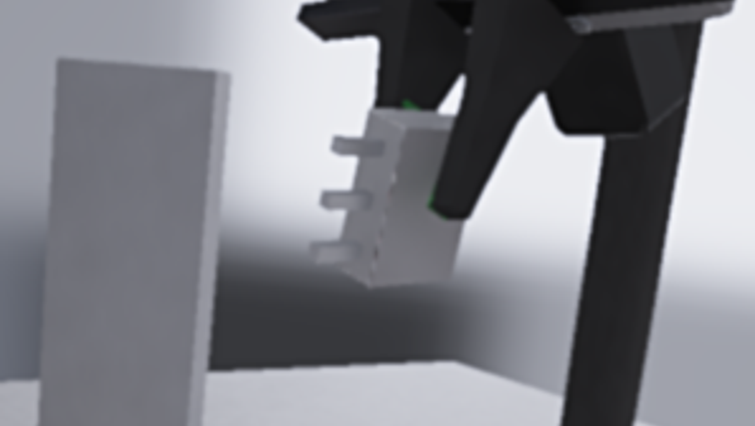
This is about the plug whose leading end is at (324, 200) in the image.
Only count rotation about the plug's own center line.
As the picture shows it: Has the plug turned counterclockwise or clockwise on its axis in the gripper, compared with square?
Clockwise
